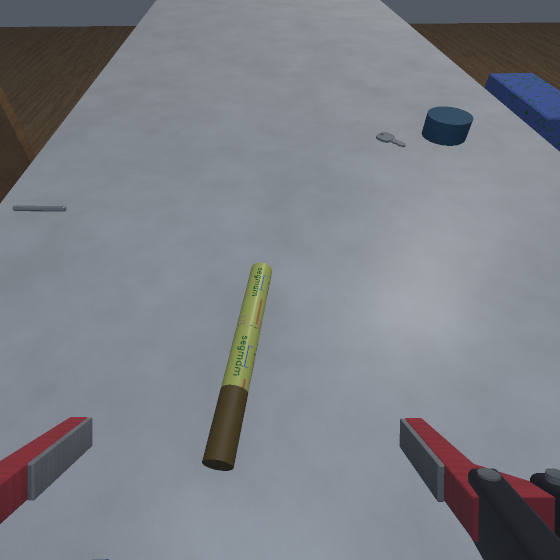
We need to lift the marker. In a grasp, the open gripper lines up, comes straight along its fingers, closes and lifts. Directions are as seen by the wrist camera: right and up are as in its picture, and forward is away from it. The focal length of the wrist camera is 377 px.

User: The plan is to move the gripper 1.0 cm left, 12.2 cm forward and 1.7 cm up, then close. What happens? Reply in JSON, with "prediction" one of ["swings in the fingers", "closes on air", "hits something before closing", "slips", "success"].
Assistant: {"prediction": "success"}
